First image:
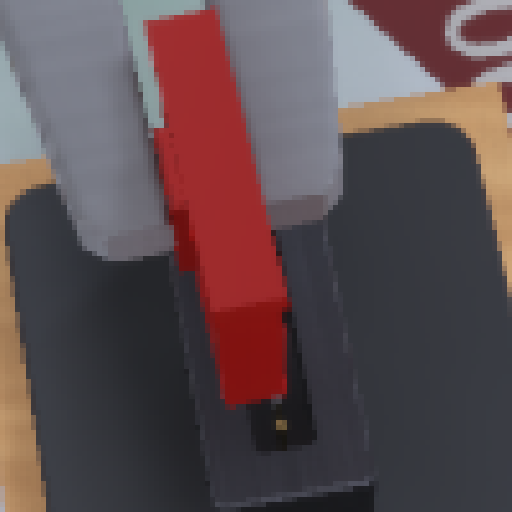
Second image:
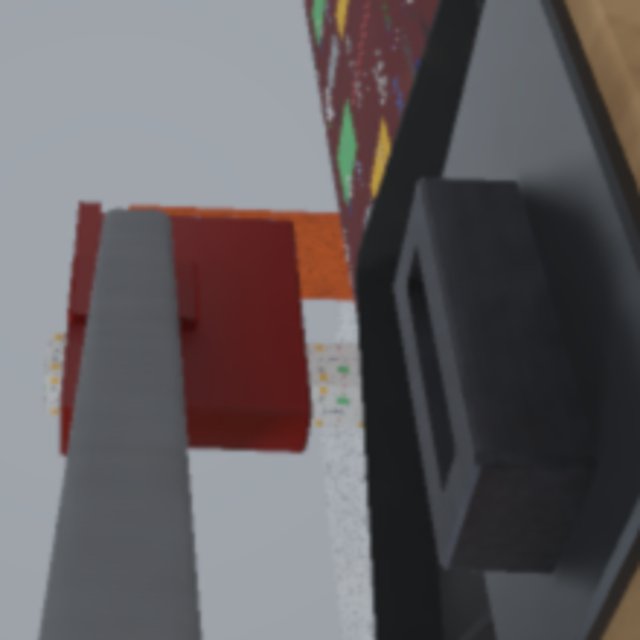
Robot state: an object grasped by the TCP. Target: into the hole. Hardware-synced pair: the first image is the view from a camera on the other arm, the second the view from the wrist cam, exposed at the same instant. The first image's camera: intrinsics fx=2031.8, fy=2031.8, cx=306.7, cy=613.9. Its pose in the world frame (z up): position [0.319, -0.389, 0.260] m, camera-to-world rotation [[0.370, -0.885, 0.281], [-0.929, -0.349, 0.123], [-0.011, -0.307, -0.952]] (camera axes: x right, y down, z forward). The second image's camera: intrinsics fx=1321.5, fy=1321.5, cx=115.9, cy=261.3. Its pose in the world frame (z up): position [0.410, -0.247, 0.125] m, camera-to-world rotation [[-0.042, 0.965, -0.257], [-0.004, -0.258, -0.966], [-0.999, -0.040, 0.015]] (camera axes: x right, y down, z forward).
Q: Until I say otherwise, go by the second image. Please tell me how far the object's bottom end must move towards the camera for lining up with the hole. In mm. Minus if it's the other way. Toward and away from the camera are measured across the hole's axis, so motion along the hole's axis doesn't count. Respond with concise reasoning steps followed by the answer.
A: The second image: leading end at [299, 329], hole at [428, 360]
The first image: leading end at [226, 276], hole at [263, 326]
Let g be the gap along the axis, d the offset away from the second image's camera, and s the offset downward in the second image
s ≈ -2.2 mm
In the second image it looks 10.3 mm out along the axis: 0.98 g + 0.22 d = 10.3
In the first image it looks -2.7 mm across the axis (right is positive): 0.79 d + 0.61 s = -2.7
Solving: g = 10.9 mm, d = -1.7 mm
Answer: -1.7
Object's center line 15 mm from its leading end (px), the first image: [216, 182]
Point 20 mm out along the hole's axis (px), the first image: [255, 211]
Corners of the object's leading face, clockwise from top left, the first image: [168, 161], [227, 149], [287, 396], [226, 409]
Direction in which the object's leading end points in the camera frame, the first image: [0.01, 0.31, 0.95]
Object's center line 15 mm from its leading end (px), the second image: [116, 321]
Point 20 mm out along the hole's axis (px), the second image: [187, 350]
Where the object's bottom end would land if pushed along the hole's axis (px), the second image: [434, 334]
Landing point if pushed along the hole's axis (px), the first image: [232, 335]
